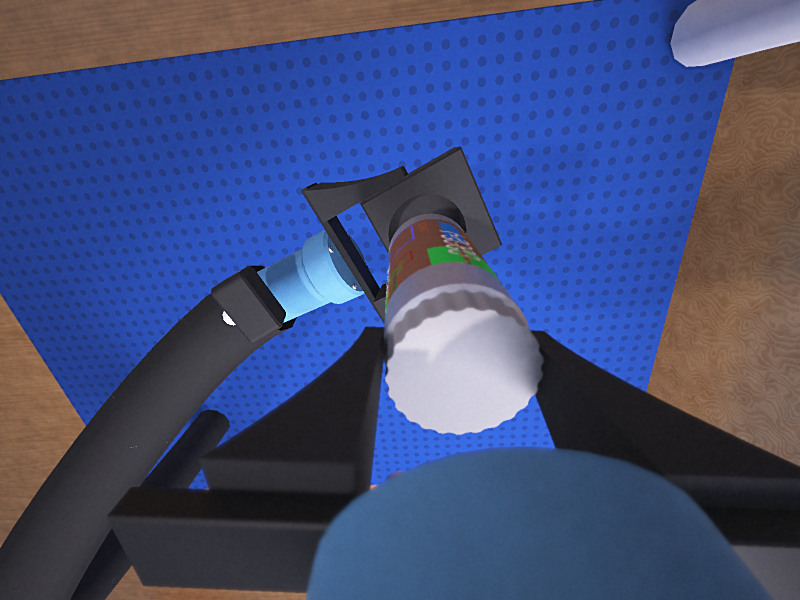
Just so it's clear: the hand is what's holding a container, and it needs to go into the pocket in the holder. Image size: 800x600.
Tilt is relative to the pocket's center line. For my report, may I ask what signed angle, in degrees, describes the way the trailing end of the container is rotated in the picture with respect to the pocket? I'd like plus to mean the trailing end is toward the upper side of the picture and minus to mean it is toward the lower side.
-2.8°
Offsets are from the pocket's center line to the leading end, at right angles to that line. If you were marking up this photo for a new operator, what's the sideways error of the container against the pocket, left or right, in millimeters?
Left, 2 mm
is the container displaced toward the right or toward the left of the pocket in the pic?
toward the left
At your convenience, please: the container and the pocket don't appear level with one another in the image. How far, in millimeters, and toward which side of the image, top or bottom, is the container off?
Toward the bottom, 5 mm
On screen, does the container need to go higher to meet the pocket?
Yes
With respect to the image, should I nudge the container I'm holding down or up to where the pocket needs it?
up
